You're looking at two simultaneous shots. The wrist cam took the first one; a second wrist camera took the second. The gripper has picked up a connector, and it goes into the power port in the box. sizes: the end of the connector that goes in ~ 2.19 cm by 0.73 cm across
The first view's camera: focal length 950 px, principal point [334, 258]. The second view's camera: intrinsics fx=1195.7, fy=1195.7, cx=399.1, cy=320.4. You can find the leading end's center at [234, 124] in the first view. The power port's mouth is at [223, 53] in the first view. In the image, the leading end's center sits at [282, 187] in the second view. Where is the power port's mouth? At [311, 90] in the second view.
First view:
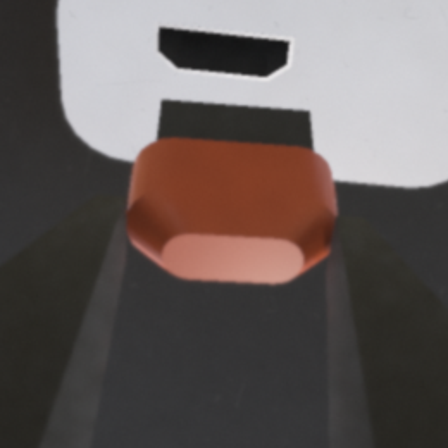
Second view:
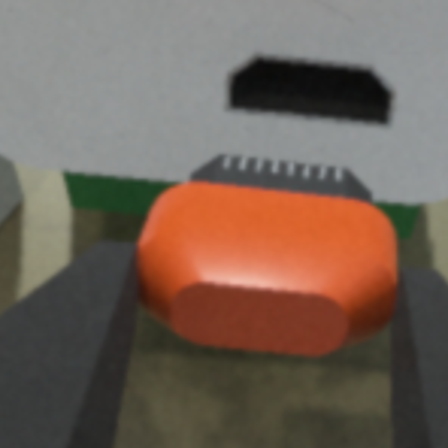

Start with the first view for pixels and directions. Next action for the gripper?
Tilt the connector's rear end 2 degrees to the left, pivoting on its leading end. Shift the connector 3 mm to the left and 3 mm away from the viewer. Then guide it straight in.
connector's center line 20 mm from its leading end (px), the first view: [233, 206]
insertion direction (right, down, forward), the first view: [-0.03, -0.65, 0.76]
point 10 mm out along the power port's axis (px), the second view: [310, 117]
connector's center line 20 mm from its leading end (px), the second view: [268, 266]
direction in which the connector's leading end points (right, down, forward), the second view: [-0.01, -0.52, 0.85]
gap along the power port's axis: 26 mm
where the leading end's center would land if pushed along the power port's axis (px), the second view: [288, 107]
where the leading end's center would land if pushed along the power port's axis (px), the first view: [242, 40]
